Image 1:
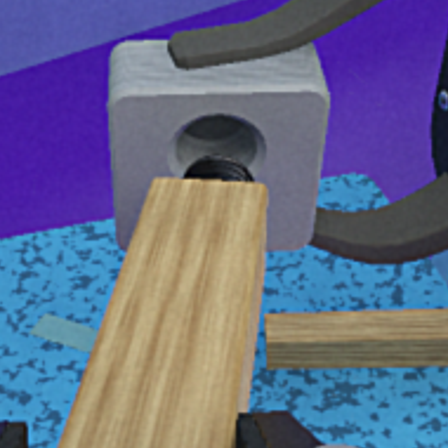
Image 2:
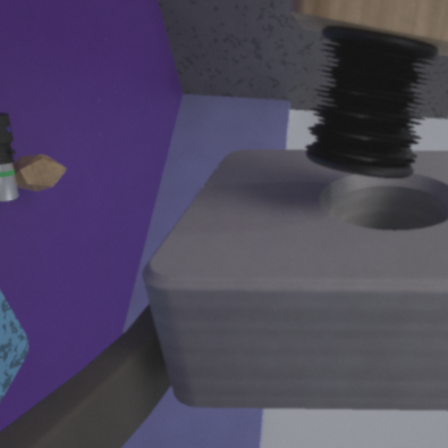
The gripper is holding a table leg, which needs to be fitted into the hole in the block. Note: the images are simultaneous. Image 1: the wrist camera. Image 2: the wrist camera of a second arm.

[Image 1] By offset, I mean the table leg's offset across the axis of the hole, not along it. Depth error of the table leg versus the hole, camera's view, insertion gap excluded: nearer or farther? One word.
farther
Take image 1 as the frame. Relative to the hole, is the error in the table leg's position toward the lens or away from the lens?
Away from the lens
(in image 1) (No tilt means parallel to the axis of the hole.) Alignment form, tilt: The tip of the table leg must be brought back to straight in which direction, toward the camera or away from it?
The tip must be brought back 11° toward the camera.
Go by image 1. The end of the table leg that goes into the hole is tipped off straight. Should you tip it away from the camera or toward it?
toward
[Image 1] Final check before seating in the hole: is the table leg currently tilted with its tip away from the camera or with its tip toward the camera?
It is tilted with its tip 11° away from the camera.
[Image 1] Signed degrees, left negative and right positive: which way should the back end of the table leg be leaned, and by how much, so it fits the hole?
+10°
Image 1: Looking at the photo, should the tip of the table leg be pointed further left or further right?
It should be pointed further left.
